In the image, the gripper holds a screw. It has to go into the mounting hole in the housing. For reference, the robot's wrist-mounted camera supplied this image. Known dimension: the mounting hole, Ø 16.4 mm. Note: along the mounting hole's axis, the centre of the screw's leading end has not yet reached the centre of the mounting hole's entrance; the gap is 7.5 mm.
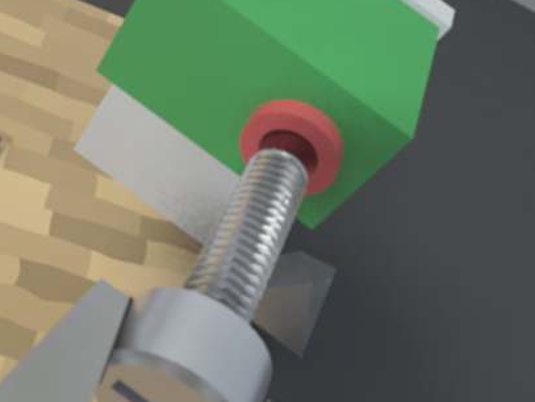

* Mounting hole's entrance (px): (287, 154)
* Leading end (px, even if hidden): (278, 172)
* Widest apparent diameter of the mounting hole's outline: 63 px
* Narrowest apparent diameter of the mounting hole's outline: 46 px
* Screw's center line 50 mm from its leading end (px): (202, 334)
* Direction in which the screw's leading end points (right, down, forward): [0.36, -0.47, 0.80]
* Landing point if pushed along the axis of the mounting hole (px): (287, 154)
